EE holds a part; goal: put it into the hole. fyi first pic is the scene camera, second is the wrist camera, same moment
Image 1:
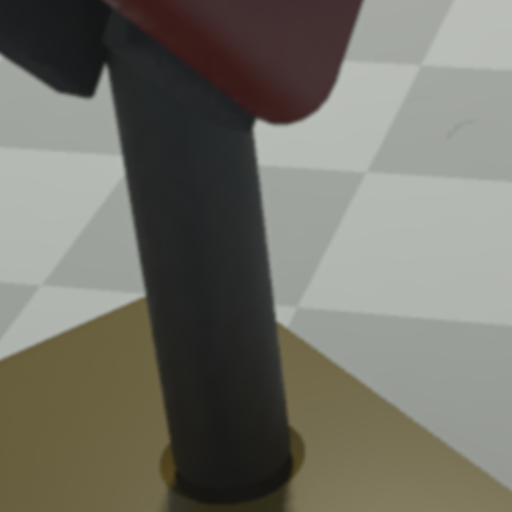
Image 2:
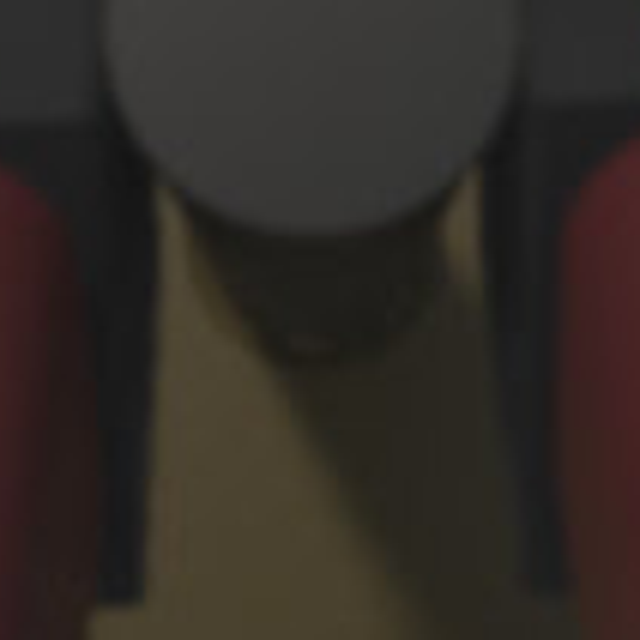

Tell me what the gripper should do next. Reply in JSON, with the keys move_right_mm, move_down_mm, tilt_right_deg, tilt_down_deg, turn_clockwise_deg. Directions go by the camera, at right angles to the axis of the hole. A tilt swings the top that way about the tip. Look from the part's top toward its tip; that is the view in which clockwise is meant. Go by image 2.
{"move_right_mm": -0.1, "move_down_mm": 0.0, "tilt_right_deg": 0, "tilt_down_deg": 0, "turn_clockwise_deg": 0}
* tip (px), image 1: (232, 449)
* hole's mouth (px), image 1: (232, 457)
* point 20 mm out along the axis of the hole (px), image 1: (215, 338)
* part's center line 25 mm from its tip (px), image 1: (210, 297)
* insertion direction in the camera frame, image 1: [0.05, 0.83, 0.55]
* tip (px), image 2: (315, 233)
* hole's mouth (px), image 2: (314, 235)
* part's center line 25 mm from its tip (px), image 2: (315, 197)
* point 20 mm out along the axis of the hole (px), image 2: (312, 207)
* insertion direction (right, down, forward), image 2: [0.03, 0.26, 0.96]
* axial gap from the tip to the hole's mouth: 1 mm
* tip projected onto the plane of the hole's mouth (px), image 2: (315, 235)
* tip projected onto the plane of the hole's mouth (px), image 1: (233, 457)
